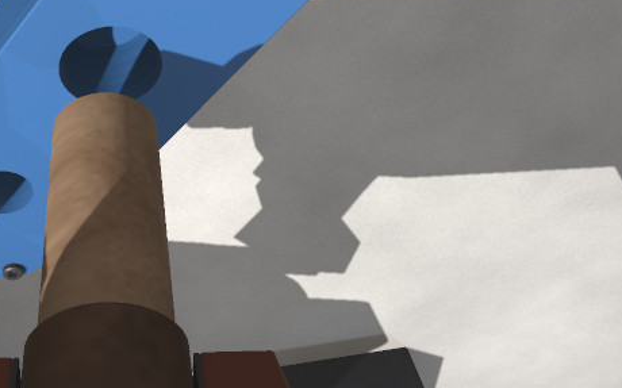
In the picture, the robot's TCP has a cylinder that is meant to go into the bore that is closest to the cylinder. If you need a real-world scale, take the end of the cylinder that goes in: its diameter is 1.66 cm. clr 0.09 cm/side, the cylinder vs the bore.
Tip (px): (105,131)
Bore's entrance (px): (110,67)
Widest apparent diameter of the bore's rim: 104 px
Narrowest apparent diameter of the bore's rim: 79 px
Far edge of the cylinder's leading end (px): (109,167)
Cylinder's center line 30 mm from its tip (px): (106,305)
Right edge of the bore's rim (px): (162,62)
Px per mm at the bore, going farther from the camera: 4.3
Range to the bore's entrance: 12.5 cm
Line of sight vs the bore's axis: 41.0°
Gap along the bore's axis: 14.7 mm
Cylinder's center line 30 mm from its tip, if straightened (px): (121,307)
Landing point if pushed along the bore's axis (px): (99,71)
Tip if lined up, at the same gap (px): (117,128)

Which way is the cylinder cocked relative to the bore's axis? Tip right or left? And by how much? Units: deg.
Right, 3.4°

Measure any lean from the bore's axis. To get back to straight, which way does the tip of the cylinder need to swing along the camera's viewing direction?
Toward the camera

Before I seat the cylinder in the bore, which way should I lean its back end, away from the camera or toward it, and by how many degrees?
Away from the camera, by 1.6 degrees.
